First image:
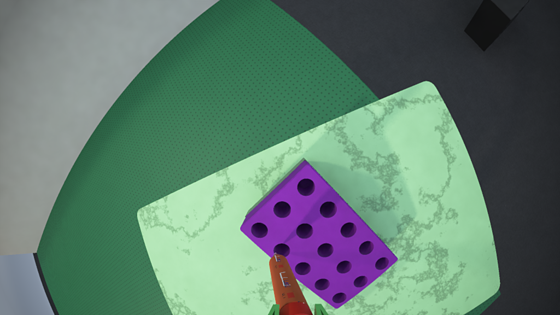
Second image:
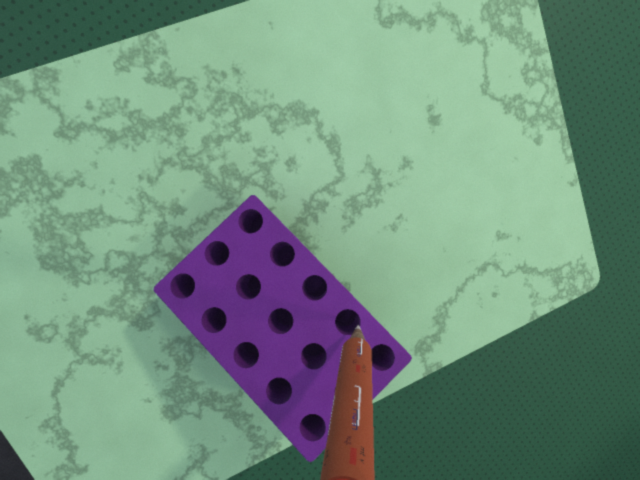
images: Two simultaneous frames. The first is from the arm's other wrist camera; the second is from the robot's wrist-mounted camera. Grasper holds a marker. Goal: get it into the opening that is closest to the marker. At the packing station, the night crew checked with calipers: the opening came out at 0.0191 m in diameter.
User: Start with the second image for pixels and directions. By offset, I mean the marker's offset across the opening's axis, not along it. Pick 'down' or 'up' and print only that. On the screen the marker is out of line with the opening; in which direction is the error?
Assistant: down

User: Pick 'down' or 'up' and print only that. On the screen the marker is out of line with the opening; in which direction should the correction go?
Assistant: up

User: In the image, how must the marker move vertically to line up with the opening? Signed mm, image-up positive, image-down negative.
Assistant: +2 mm

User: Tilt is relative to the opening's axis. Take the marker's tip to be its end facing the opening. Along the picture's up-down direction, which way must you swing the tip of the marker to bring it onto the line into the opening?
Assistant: Downward

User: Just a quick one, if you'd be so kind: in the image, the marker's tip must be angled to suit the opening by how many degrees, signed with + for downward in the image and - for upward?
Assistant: +14°

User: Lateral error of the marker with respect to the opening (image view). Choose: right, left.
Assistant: Right

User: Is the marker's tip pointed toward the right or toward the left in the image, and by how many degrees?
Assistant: Toward the right, 7°
